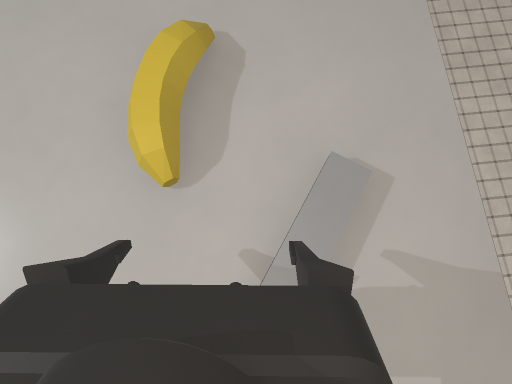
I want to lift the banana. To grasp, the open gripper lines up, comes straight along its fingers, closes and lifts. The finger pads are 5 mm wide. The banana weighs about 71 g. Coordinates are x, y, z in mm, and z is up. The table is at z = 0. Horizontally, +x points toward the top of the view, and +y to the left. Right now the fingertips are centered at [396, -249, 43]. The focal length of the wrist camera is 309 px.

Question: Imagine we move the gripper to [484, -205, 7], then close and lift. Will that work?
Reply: Yes.

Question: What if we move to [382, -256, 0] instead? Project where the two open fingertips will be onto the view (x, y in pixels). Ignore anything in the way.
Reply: [168, 270] and [293, 271]
